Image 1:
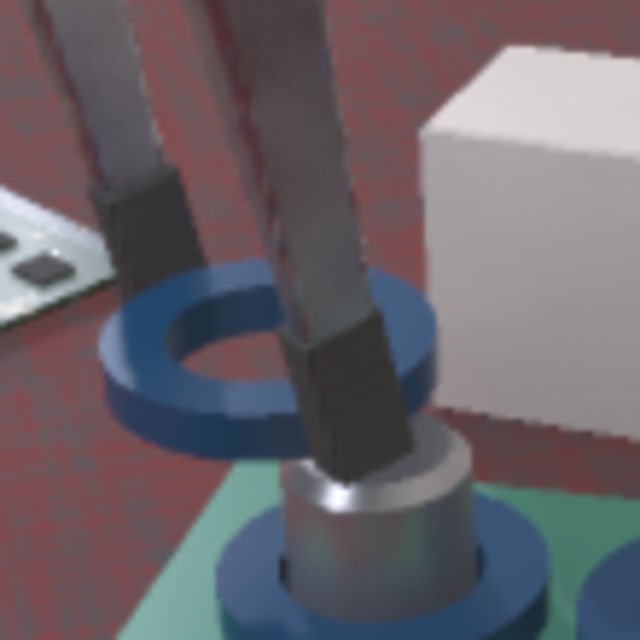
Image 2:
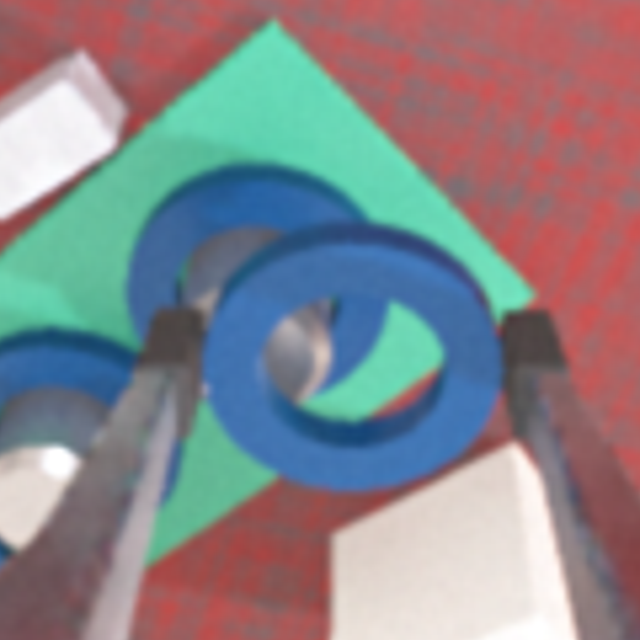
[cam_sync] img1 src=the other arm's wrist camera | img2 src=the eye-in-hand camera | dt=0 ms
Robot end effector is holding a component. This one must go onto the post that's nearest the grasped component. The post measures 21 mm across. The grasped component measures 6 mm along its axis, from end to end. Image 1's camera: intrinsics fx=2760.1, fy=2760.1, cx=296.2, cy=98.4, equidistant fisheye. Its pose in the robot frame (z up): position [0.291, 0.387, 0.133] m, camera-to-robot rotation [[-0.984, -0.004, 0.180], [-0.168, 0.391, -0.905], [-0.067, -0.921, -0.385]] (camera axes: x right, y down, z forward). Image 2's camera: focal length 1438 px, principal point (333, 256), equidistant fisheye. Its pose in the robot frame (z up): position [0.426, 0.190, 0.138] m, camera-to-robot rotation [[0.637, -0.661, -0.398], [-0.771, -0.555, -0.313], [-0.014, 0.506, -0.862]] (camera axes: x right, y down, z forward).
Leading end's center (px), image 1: (272, 379)
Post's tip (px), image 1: (374, 445)
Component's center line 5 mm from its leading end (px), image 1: (268, 339)
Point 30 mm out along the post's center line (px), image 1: (358, 193)
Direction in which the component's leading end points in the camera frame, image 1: [0.07, 0.92, 0.38]
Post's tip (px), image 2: (250, 361)
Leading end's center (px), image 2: (352, 347)
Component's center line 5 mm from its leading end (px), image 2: (352, 370)
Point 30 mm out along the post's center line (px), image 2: (233, 509)
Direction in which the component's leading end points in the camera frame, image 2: [0.01, -0.51, 0.86]
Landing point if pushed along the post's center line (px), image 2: (352, 330)
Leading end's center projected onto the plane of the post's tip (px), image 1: (274, 410)

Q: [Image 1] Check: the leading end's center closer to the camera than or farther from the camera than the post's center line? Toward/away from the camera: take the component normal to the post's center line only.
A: Farther

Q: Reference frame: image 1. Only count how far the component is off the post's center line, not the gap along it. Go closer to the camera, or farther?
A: Closer.

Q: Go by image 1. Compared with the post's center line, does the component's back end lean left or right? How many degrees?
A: 0 deg

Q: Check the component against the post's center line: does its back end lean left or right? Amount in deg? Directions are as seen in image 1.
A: 0 deg
